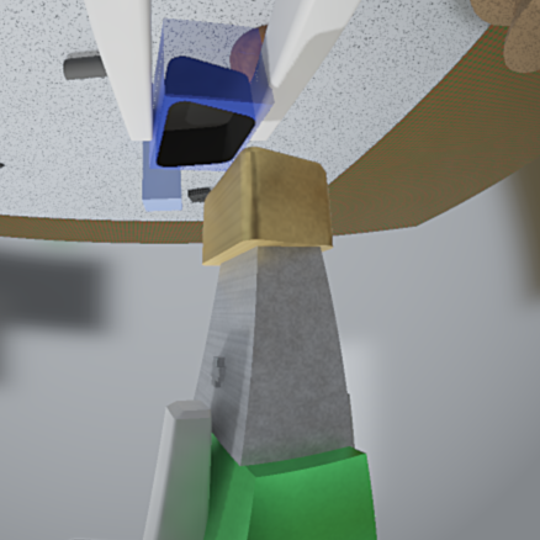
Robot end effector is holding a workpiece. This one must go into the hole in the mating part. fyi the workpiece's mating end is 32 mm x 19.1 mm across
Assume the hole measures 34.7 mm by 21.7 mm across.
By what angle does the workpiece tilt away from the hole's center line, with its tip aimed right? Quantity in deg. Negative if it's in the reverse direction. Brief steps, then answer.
Tip at [262, 181]
50 mm back along its center line: [258, 429]
If it were straight, that would be at [276, 429]
The difference has a component of 18.7 px left
At about 5.43 px/mm, that's 18.7 / 5.43 = 3.4 mm
Its rear end leans asin(3.4 / 50) = 4° that way, so its tip points right
Answer: 4

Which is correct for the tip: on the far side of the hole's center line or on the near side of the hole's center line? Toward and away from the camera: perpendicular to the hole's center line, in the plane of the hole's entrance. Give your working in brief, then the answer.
Tip at [262, 181], hole at [203, 141]
Gap along the axis ≈ 16.3 mm
Pushed straight in, it lands at [253, 114]
Its miss has a component of 21.8 px to the near side
Scale that way ≈ 2.07 px/mm
Offset = 21.8 / 2.07 = 10.5 mm
Answer: near side

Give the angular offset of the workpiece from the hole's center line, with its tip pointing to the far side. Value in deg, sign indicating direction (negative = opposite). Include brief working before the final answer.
If it were straight, the workpiece would be seen about 69° from end-on
It's seen about 70° from end-on
Its rear end leans 70 - 69 = 1° to the far side, so its tip points to the near side
Answer: -1
